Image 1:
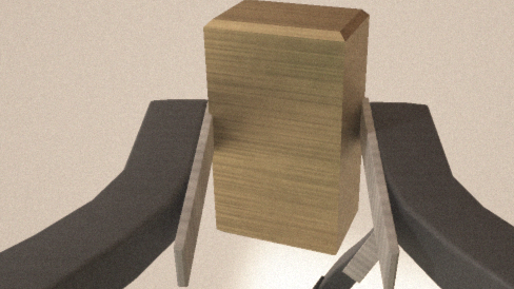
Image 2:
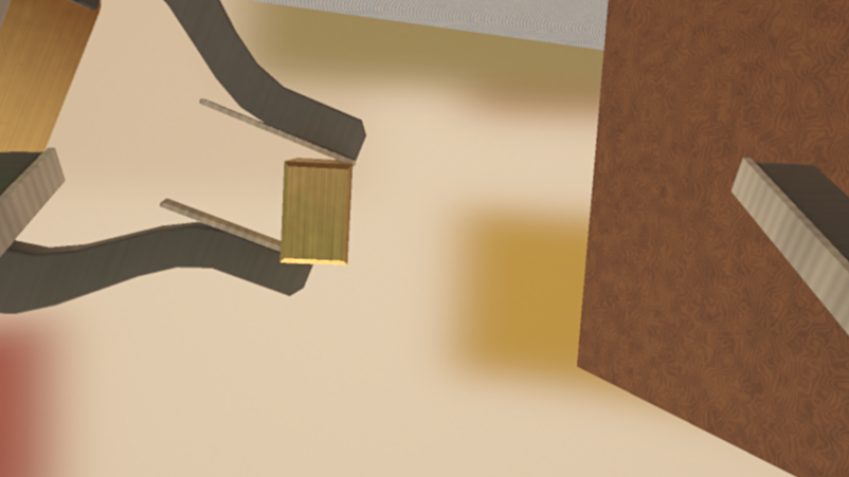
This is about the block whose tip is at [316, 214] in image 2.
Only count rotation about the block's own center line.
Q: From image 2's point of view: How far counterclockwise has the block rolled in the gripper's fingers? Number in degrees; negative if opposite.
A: 19.4
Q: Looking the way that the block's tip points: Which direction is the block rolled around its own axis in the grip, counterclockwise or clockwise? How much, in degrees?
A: clockwise, 19.4°
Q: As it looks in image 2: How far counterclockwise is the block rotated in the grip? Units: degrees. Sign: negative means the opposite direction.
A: 19.4
